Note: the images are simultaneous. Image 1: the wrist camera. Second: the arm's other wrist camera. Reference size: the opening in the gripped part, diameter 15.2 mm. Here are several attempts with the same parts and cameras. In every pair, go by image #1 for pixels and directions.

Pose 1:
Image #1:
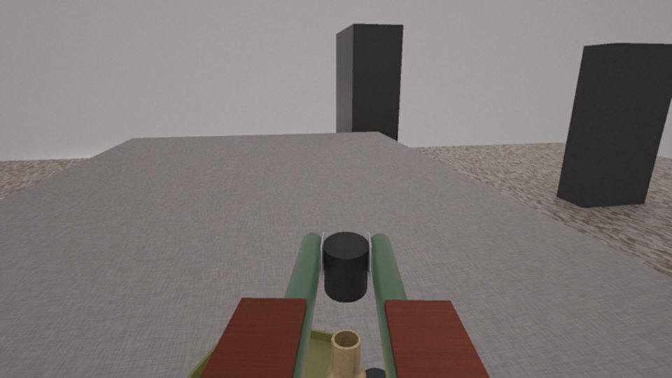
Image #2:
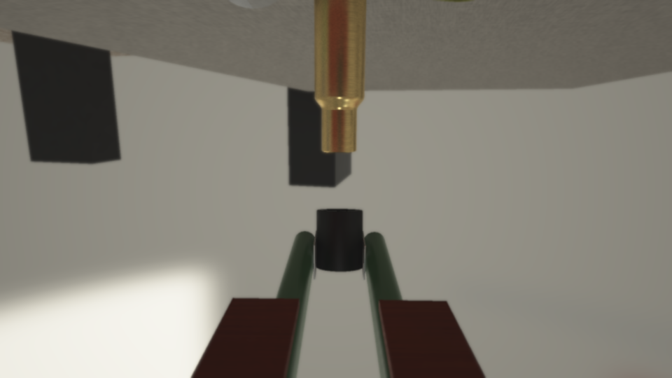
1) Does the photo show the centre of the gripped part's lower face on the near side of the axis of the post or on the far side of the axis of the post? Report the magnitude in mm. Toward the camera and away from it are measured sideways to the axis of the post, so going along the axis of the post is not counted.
3 mm to the far side
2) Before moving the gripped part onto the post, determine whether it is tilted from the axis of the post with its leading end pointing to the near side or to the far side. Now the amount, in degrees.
11° to the far side
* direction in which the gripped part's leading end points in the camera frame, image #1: [0.00, 0.88, 0.47]

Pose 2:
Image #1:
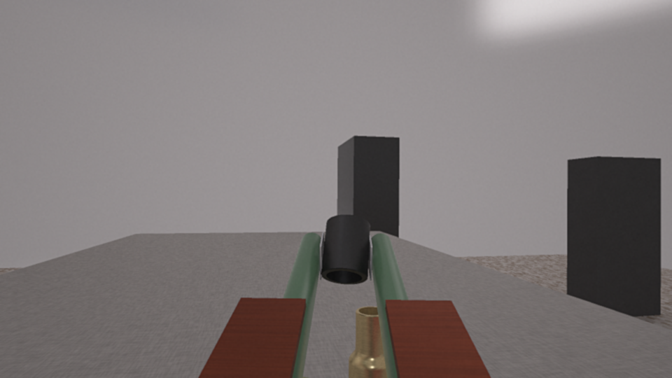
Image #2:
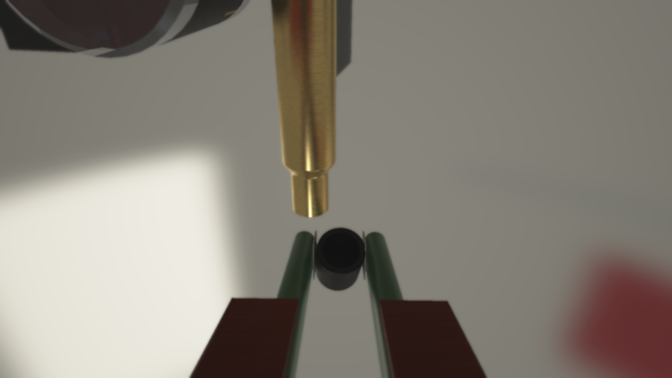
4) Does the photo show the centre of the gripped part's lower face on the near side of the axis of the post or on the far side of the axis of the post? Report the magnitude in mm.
6 mm to the near side
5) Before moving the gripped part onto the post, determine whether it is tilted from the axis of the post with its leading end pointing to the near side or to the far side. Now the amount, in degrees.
32° to the near side
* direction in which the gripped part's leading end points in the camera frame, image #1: [-0.08, 0.85, -0.53]
